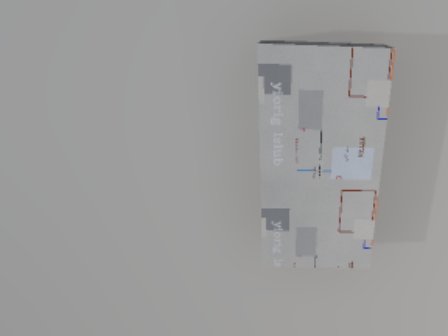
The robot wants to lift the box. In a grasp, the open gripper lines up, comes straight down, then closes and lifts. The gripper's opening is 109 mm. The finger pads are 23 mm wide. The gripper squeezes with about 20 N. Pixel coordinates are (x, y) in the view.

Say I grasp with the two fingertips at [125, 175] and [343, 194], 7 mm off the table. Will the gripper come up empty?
Yes.
